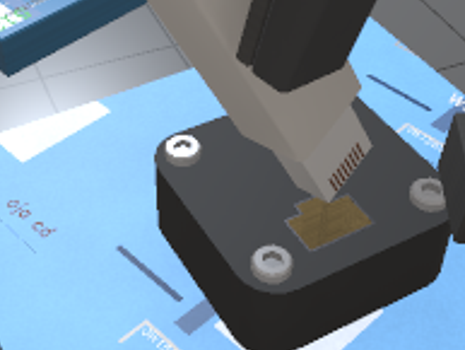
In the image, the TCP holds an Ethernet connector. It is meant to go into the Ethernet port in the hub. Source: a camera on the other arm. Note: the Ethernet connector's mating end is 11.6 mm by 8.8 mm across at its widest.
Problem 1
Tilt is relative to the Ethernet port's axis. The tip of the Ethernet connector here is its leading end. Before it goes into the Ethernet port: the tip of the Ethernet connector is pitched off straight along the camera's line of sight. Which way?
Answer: Away from the lens
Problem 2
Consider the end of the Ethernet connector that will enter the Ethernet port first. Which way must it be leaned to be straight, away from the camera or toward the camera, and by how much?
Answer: Toward the camera, 15°
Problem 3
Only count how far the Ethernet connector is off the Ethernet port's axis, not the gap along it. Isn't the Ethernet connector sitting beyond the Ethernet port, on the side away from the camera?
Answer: Yes
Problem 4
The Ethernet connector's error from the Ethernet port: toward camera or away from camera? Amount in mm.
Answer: Away from camera, 3 mm.
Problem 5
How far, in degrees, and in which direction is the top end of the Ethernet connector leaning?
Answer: 23° to the left
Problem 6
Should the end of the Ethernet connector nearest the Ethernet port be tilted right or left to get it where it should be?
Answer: left
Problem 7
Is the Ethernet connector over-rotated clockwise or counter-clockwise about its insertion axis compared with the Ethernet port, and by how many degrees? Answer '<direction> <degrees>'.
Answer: counter-clockwise 16
